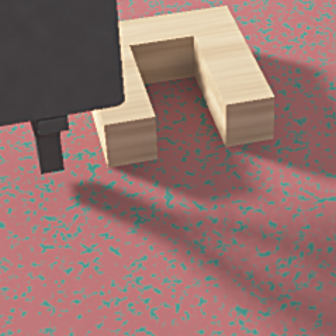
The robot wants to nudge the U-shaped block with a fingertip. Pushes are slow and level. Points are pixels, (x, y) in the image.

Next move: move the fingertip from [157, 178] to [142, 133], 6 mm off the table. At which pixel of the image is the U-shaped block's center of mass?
[168, 76]

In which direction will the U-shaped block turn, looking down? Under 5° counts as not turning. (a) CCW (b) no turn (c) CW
c
